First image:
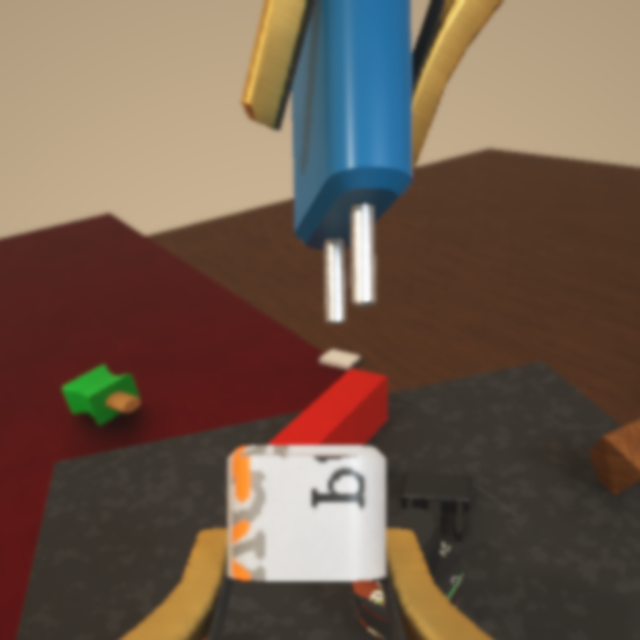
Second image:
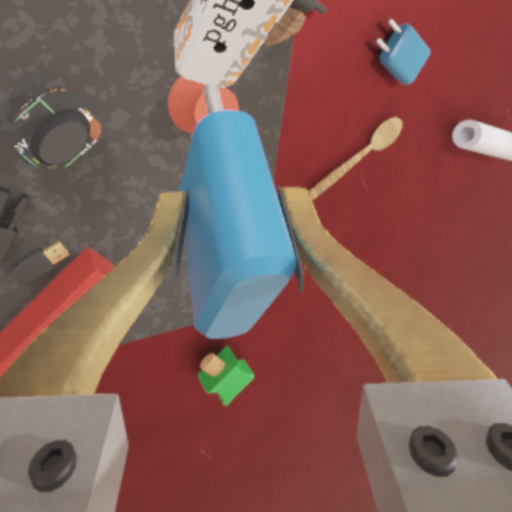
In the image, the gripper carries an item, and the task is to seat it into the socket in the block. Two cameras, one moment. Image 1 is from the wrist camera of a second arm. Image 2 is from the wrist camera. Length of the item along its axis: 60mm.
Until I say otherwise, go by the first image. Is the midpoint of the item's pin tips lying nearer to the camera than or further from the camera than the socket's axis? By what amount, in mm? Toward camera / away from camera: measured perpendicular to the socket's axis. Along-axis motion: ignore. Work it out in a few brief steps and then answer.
The first image: tip at [348, 315], socket at [314, 455]
The second image: tip at [203, 112], socket at [232, 26]
Let g be the gap along the axis, d the offset away from the first image's camera, and s the offset to the right in the first image
s ≈ 6.5 mm
In the first image it looks 28.1 mm out along the axis: 1.0 g - 0.07 d = 28.1
In the second image it looks 22.7 mm out along the axis: 0.63 g + 0.61 d - 0.47 s = 22.7
Solving: g = 29.0 mm, d = 12.3 mm
Answer: Further, 12.3 mm
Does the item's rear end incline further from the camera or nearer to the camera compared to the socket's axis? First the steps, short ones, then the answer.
Tip at [348, 315]
50 mm back along its center line: [344, 47]
If it were straight, that would be at [348, 69]
The difference has a component of 24.2 px nearer to the camera
At about 3.89 px/mm, that's 24.2 / 3.89 = 6.2 mm
Its rear end leans asin(6.2 / 50) = 7° that way, so its tip points further from the camera
Answer: Nearer
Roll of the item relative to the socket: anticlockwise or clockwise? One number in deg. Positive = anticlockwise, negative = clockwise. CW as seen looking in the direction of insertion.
+12
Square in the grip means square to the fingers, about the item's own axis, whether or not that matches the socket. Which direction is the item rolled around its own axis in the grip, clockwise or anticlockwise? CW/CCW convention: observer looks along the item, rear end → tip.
Clockwise
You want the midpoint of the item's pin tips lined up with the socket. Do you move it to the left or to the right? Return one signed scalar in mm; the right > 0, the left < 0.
-6.5
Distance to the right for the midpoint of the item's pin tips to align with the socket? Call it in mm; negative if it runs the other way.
-6.5
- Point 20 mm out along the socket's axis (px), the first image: [314, 344]
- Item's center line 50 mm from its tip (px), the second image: [234, 266]
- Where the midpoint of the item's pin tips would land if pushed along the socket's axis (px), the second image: [198, 46]
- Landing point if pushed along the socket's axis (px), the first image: [348, 459]
